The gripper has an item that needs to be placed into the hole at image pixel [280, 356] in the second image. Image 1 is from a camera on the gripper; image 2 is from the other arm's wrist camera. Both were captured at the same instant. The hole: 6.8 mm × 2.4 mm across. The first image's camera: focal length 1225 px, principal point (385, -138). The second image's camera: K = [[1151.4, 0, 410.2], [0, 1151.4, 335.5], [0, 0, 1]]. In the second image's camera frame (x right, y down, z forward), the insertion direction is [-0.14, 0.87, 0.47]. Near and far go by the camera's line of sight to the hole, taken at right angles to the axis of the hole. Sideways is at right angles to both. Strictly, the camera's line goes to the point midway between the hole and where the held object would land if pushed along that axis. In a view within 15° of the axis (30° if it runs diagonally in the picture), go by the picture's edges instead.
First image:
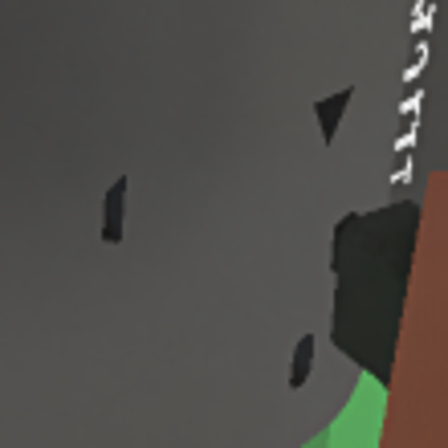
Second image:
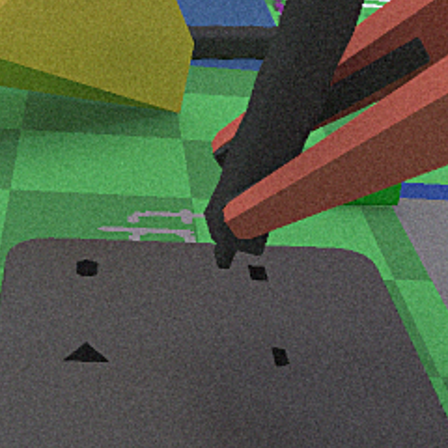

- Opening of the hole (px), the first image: (113, 212)
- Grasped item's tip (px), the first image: (341, 244)
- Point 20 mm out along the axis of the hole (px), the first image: (280, 311)
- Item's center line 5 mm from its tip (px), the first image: (374, 273)
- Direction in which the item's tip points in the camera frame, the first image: [-0.60, -0.27, 0.75]
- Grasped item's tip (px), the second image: (221, 261)
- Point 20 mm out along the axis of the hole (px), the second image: (291, 247)
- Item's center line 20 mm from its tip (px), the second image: (267, 146)
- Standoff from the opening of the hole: 1.7 cm
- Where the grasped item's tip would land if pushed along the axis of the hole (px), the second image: (214, 357)
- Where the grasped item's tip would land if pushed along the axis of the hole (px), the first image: (201, 169)

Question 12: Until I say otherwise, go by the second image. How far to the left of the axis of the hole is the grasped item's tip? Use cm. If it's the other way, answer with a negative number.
+1.1

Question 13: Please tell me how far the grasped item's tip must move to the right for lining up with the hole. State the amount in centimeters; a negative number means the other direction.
+1.1

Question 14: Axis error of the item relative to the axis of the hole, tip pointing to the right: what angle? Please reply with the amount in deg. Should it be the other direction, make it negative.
-16

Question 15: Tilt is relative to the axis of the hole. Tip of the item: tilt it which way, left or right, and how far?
16° to the right

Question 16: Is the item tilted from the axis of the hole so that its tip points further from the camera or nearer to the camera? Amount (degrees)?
3 degrees nearer

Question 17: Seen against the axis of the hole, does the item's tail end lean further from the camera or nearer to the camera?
Further

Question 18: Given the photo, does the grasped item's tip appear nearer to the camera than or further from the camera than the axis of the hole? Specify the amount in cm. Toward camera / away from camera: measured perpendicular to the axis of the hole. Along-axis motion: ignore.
0.2 cm nearer

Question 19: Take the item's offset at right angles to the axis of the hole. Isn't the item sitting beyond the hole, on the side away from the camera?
No

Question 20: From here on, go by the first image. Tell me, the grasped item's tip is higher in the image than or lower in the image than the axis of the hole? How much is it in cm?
0.7 cm higher

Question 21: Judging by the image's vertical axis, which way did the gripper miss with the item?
Up

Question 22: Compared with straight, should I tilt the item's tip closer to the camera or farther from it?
Closer to the camera.
